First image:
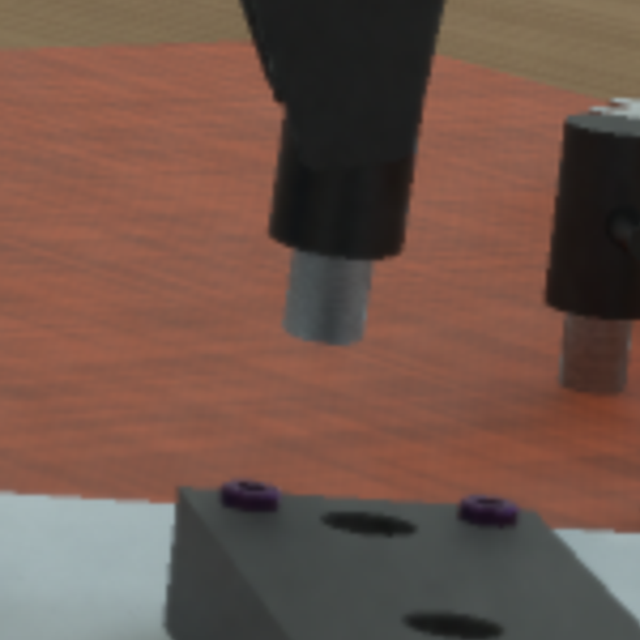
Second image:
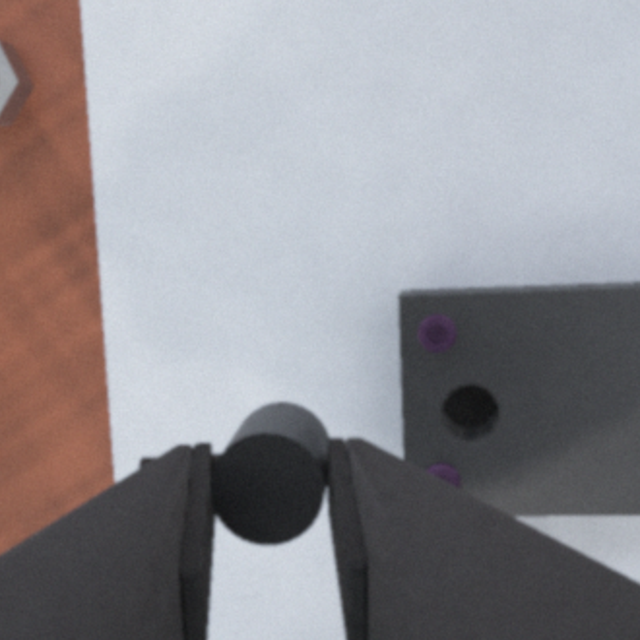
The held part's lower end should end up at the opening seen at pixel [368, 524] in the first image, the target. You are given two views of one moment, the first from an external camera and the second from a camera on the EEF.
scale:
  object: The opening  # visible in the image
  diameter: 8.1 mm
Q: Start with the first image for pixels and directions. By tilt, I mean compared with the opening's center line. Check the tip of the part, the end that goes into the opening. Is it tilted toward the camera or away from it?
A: Away from it

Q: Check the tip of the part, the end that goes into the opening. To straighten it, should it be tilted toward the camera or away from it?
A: Toward the camera

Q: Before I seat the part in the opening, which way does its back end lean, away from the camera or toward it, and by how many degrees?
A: Toward the camera, by 4 degrees.

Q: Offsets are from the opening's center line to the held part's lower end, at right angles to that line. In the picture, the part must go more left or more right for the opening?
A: More right

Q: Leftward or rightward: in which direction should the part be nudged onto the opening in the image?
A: Rightward

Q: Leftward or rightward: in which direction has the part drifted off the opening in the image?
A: Leftward

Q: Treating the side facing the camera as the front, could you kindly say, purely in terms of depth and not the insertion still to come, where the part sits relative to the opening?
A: Behind it
